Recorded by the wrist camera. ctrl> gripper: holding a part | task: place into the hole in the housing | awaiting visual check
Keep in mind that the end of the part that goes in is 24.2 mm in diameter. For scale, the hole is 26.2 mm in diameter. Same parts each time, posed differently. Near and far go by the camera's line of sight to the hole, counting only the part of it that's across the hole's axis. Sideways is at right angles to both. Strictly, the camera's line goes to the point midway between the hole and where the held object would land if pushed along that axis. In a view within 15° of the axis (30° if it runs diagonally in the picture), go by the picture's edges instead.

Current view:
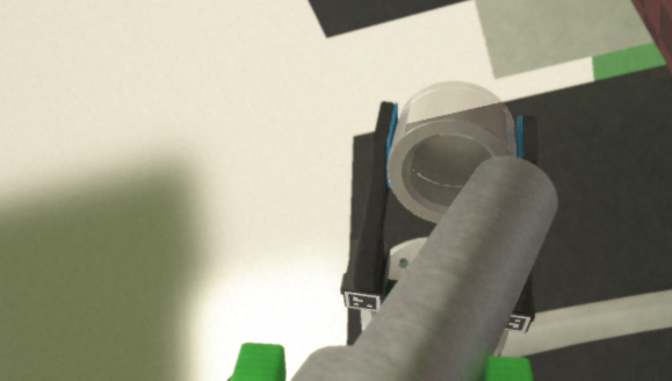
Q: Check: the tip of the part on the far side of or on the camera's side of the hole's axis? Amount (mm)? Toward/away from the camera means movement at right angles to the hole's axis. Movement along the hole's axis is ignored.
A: Camera's side, 0.8 mm
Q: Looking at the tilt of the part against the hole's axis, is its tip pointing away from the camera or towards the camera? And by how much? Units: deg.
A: Away, 2°
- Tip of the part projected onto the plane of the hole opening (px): (514, 175)
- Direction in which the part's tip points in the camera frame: [0.47, -0.42, 0.77]
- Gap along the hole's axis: 7.0 mm

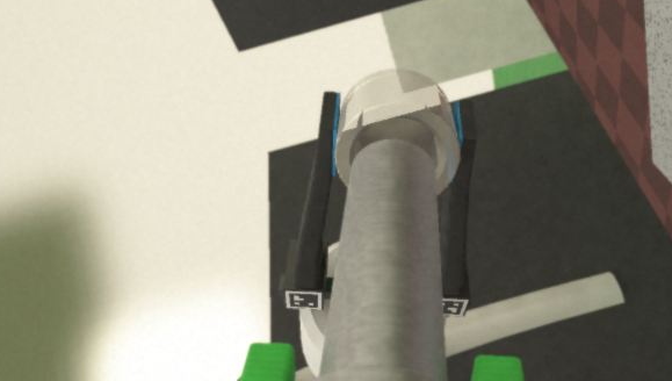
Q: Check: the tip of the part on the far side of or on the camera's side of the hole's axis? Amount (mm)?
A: Camera's side, 2.3 mm
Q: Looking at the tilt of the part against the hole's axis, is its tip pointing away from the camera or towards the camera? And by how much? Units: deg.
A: Towards, 2°
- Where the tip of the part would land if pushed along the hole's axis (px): (392, 152)
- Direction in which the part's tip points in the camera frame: [0.04, -0.49, 0.87]
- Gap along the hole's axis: 9.9 mm

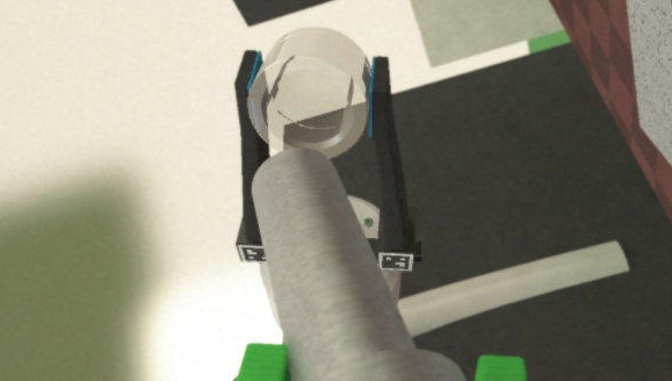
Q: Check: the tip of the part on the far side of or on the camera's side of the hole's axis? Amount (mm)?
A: Far side, 7.5 mm
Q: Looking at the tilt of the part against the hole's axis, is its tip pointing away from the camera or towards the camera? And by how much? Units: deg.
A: Away, 9°
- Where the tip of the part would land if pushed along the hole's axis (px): (308, 132)
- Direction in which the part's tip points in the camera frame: [-0.31, -0.44, 0.84]
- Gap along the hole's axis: 25.7 mm

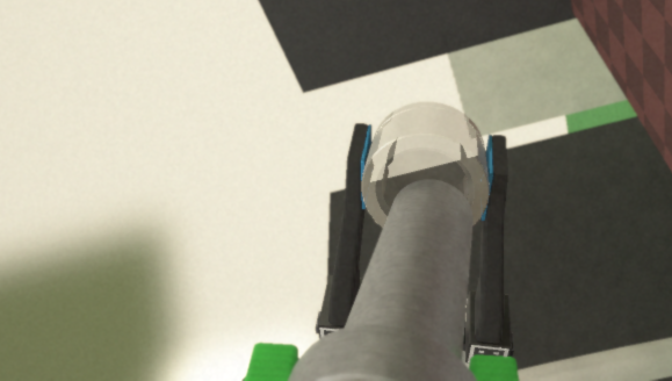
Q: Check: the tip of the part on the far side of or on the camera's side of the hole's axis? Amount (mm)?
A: Far side, 5.6 mm
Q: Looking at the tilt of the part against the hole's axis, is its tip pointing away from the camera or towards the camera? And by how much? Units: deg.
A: Away, 7°
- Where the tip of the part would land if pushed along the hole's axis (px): (432, 208)
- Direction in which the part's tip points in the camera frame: [0.18, -0.27, 0.95]
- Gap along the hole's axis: 3.3 mm

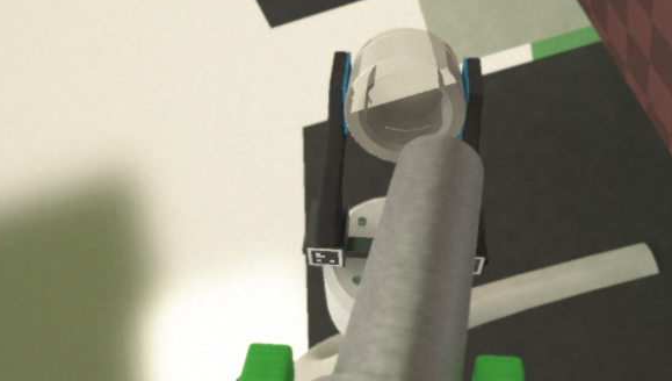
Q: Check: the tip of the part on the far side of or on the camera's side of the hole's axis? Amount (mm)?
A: Far side, 4.1 mm
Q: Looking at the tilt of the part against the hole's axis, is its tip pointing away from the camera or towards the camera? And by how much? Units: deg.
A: Towards, 3°
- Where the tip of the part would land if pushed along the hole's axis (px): (438, 124)
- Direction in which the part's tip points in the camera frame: [0.20, -0.53, 0.83]
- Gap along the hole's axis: 22.1 mm

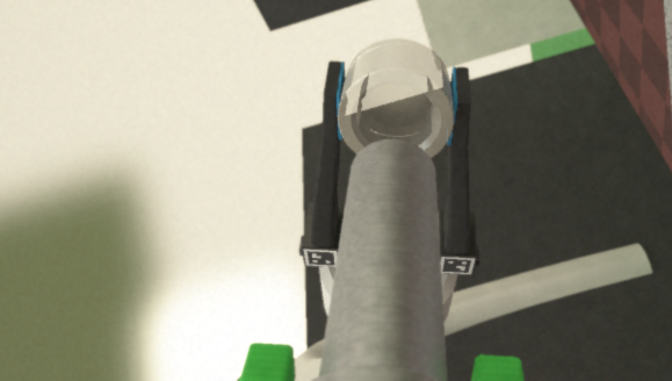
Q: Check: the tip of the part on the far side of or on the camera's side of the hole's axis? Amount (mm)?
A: 0.0 mm
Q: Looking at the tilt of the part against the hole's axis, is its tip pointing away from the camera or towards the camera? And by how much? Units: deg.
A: 0°
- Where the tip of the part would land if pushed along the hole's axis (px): (395, 121)
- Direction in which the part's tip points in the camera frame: [0.04, -0.49, 0.87]
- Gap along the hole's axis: 27.2 mm

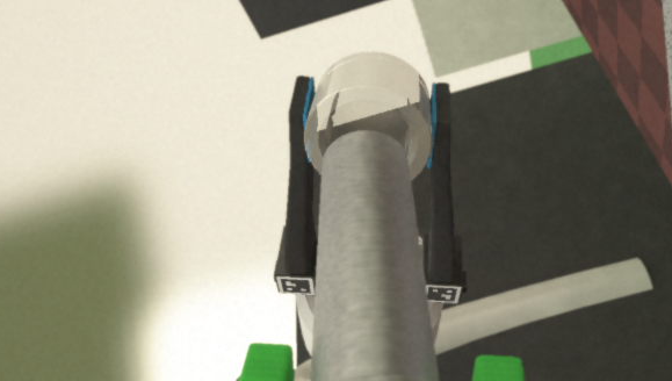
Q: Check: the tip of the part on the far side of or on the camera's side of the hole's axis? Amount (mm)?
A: Far side, 0.4 mm
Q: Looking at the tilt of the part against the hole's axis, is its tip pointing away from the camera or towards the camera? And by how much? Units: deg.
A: Towards, 3°
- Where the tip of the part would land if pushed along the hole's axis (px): (367, 144)
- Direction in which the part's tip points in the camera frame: [-0.06, -0.54, 0.84]
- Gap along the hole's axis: 8.7 mm

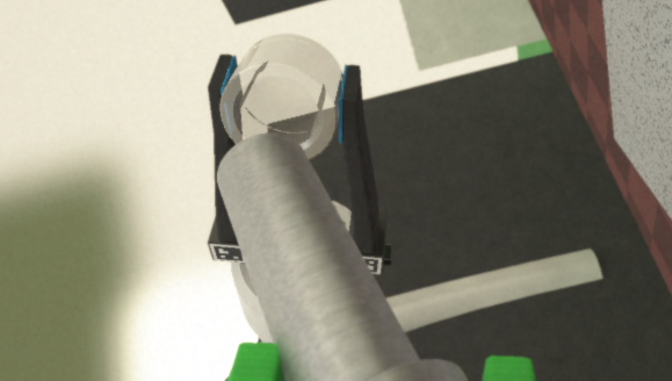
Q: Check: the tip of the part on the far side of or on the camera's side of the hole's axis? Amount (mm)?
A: Camera's side, 4.6 mm
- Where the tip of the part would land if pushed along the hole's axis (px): (283, 105)
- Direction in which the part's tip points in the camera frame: [-0.43, -0.53, 0.73]
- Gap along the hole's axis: 32.5 mm
